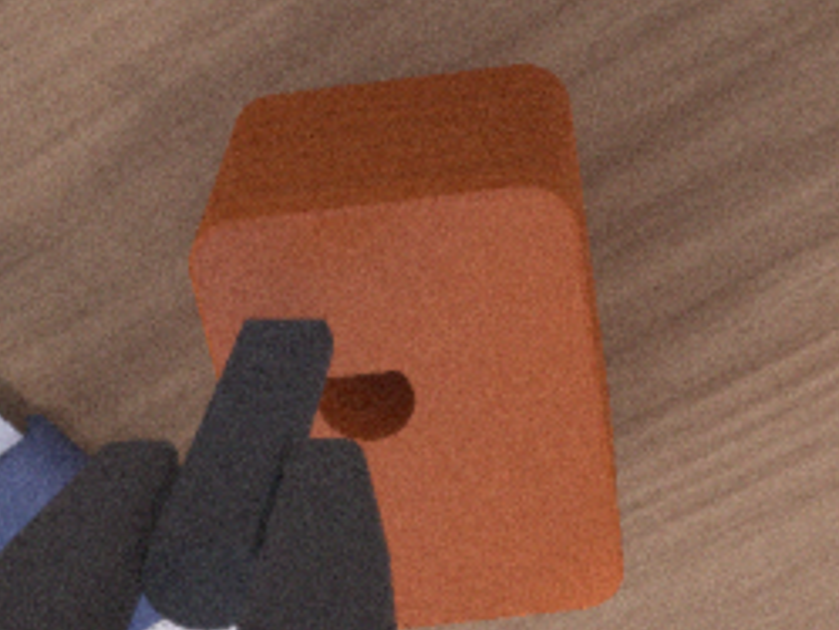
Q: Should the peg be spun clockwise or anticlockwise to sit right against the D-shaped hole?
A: anticlockwise
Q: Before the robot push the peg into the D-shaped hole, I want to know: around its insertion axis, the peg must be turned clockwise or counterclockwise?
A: Counterclockwise
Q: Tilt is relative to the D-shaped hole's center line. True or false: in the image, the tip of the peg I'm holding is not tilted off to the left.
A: True
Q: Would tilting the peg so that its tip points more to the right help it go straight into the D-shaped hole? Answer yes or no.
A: no
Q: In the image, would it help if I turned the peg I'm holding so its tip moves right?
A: No
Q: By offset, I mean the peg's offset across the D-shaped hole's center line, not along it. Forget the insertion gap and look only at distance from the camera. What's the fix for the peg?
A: Move it away from the camera.
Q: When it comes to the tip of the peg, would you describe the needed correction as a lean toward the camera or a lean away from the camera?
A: Toward
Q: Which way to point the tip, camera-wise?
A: Toward the camera.
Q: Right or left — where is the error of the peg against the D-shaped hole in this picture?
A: Left
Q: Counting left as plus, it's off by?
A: 8.3 mm
